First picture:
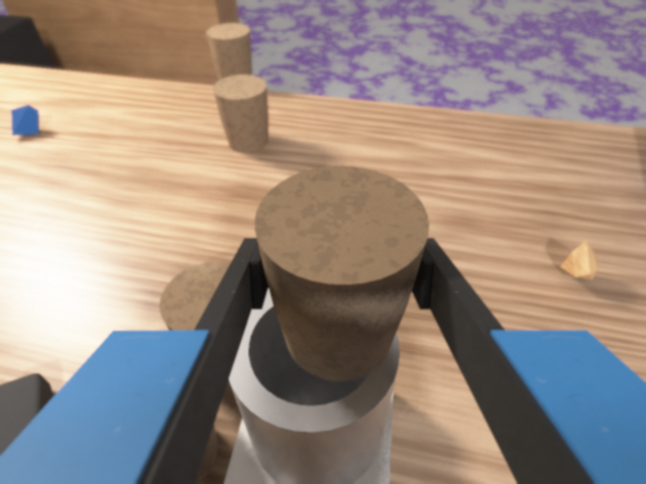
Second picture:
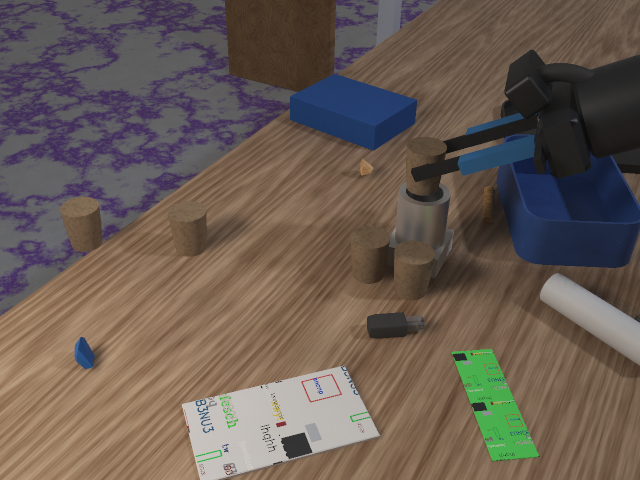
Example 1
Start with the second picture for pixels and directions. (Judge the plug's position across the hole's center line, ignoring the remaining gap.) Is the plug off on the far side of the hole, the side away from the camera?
Yes
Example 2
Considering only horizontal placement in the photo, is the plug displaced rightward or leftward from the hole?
It's displaced leftward.
